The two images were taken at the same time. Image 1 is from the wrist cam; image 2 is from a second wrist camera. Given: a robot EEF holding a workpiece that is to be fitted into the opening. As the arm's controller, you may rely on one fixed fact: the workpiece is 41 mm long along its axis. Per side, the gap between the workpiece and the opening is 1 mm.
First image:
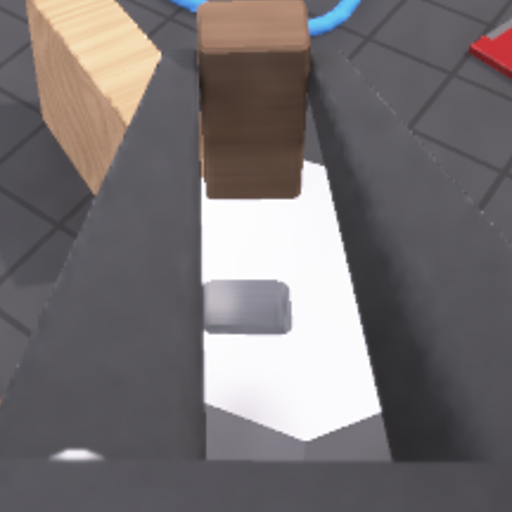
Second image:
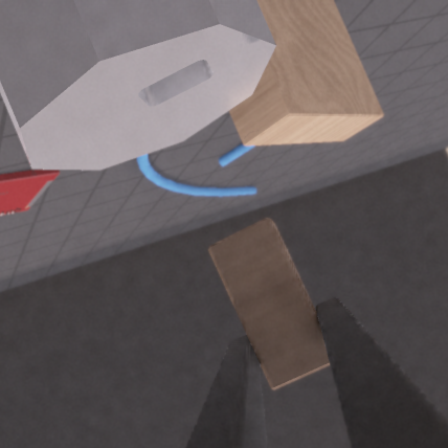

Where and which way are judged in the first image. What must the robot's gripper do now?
Tilt the workpiece's rear end 4° away from the camera, pivoting on its tip. Move the workpiece 1 mm away from the camera. Then slide it straight in.
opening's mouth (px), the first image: [245, 306]
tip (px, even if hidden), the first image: [252, 175]
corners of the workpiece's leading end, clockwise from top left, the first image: [207, 154], [294, 152], [298, 198], [208, 200]
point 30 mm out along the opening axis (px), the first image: [250, 220]
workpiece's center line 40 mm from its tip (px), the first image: [252, 25]
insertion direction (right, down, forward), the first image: [0.03, 0.76, 0.66]
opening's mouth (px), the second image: [176, 84]
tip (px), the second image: [241, 235]
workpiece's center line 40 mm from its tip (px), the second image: [305, 373]
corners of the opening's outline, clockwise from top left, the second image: [135, 92], [204, 57], [215, 75], [151, 108]
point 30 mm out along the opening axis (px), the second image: [220, 185]
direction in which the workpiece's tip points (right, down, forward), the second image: [-0.41, -0.91, 0.11]
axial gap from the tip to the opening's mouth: 45 mm
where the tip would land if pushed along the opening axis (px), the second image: [176, 82]
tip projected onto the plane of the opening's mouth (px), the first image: [245, 311]
